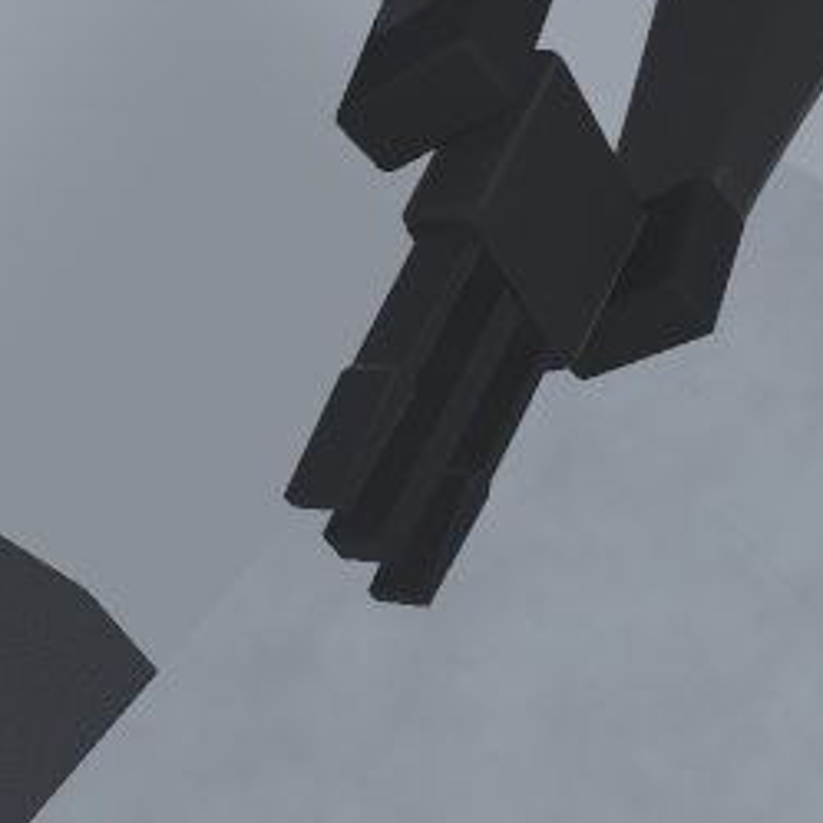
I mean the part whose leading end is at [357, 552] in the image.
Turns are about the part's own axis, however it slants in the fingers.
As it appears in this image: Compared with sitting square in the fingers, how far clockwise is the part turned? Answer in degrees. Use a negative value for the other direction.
13
